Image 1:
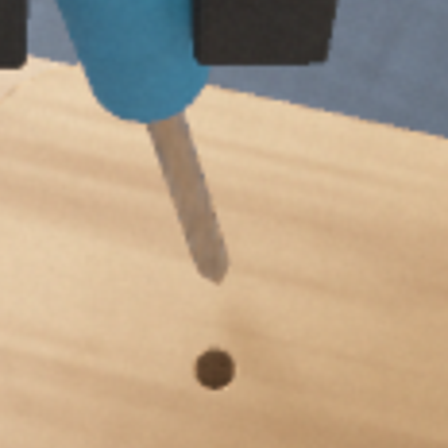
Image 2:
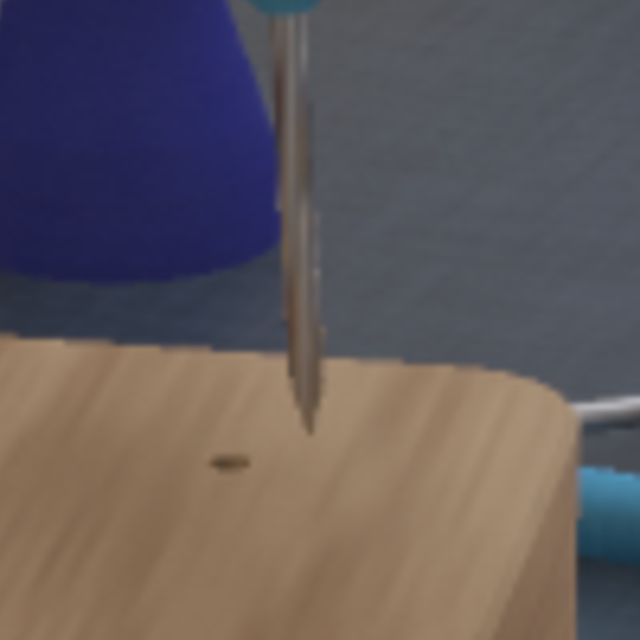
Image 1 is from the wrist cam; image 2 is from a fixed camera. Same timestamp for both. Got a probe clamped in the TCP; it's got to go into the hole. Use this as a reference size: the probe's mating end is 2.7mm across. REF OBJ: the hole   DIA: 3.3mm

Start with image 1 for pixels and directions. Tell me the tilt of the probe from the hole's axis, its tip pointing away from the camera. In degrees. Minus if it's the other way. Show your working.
Tip at [218, 282]
30 mm back along its center line: [161, 107]
If it were straight, that would be at [228, 84]
The difference has a component of 23.5 px towards the camera
At about 13.17 px/mm, that's 23.5 / 13.17 = 1.8 mm
Its back end leans asin(1.8 / 30) = 3° that way, so its tip points away from the camera
=> 3
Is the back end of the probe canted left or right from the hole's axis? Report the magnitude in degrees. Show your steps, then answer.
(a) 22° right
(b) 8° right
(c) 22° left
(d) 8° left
Tip at [218, 282]
30 mm back along its center line: [161, 107]
If it were straight, that would be at [228, 84]
The difference has a component of 65.6 px left
At about 15.32 px/mm, that's 65.6 / 15.32 = 4.3 mm
Its back end leans asin(4.3 / 30) = 8° that way, so its tip points right
=> d
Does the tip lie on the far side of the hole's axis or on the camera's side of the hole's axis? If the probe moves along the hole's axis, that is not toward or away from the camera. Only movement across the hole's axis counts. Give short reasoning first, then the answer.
Image 1: tip at [218, 282], hole at [214, 368]
Image 2: tip at [310, 435], hole at [230, 461]
Let g be the gap along the axis, d the offset away from image 1's camera, and s the offset to the right in image 1
s ≈ 0.0 mm
In image 1 it looks 6.6 mm out along the axis: 0.39 g + 0.92 d = 6.6
In image 2 it looks 2.0 mm out along the axis: 0.93 g - 0.36 s = 2.0
Solving: g = 2.2 mm, d = 6.3 mm
=> Far side
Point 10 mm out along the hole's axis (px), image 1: [217, 314]
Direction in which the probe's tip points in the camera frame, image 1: [0.15, 0.53, 0.83]
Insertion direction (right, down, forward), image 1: [0.01, 0.58, 0.81]
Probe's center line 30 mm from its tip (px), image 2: [288, 55]
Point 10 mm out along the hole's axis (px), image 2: [230, 340]
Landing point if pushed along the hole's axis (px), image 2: [310, 461]
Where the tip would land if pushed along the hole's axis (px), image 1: [218, 294]
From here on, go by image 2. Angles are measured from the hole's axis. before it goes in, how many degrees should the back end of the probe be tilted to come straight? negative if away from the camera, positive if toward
+8°
